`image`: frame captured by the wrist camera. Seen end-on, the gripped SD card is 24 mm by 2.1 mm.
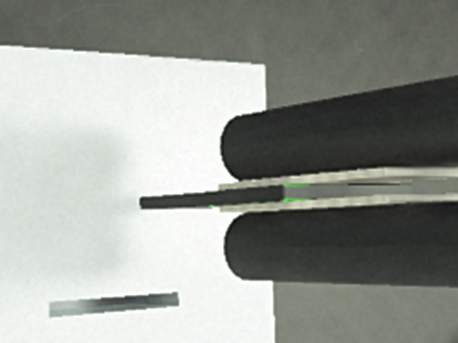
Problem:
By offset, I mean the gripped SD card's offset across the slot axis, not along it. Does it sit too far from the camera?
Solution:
Yes.
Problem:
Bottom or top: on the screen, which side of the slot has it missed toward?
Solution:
top
